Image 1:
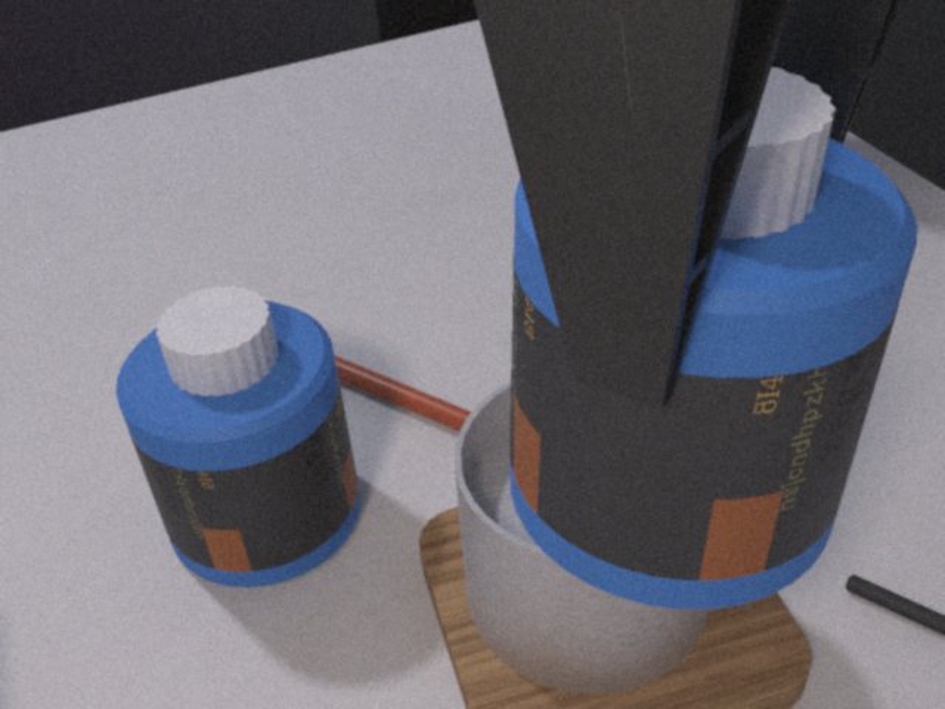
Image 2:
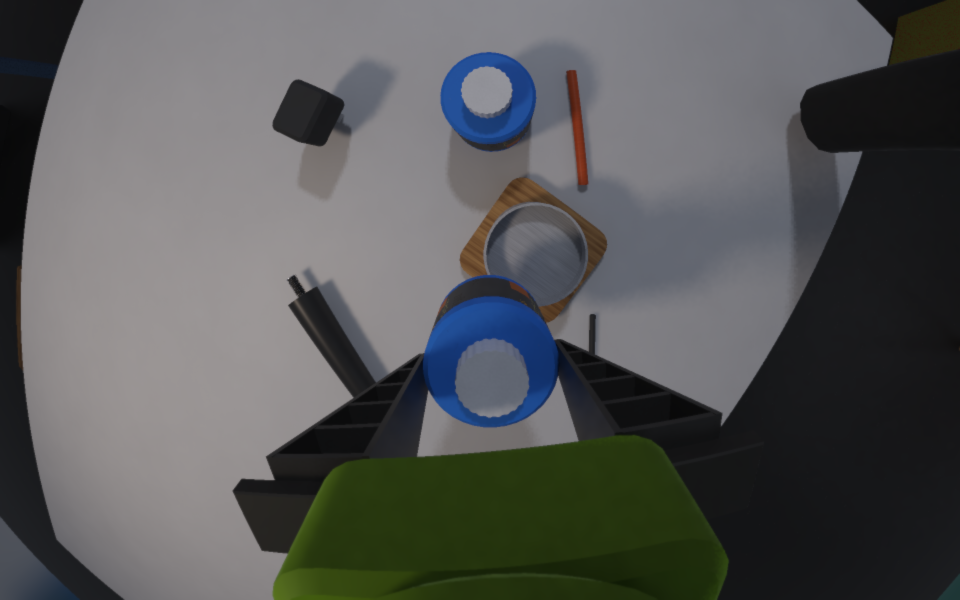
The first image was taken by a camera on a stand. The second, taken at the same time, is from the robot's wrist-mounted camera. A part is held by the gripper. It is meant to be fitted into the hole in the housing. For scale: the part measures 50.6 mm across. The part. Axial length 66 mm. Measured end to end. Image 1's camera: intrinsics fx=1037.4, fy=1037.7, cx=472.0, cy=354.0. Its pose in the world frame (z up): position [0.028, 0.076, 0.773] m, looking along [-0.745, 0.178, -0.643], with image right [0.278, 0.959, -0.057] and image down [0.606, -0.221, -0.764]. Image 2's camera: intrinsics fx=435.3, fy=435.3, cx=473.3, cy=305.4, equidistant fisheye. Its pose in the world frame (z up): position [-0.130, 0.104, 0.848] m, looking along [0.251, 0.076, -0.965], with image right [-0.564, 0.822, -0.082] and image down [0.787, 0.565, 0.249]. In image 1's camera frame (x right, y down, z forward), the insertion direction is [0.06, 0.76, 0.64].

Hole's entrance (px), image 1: [589, 453]
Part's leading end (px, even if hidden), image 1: [667, 490]
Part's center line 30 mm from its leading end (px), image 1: [689, 340]
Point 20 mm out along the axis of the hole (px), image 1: [591, 380]
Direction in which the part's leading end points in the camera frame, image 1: [0.01, 0.79, 0.61]
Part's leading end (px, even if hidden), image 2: [489, 325]
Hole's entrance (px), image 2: [536, 255]
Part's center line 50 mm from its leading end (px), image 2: [491, 366]
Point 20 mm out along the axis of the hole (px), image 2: [538, 261]
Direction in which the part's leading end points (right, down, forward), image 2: [0.02, -0.26, 0.97]
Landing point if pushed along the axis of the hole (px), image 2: [491, 310]
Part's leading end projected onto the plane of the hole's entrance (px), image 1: [656, 601]
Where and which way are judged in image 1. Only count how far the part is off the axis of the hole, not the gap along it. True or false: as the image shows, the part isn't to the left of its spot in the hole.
True
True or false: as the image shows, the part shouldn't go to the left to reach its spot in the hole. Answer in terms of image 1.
False
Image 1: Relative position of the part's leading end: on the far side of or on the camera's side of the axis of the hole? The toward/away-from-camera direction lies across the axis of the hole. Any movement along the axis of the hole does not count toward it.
Camera's side
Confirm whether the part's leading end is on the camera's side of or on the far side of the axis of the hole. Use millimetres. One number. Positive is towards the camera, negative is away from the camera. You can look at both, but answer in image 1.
+35.7
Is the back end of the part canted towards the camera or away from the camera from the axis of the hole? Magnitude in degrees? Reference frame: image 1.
Away, 2.8 deg
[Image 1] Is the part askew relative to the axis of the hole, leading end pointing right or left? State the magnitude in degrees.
Left, 2.4 deg
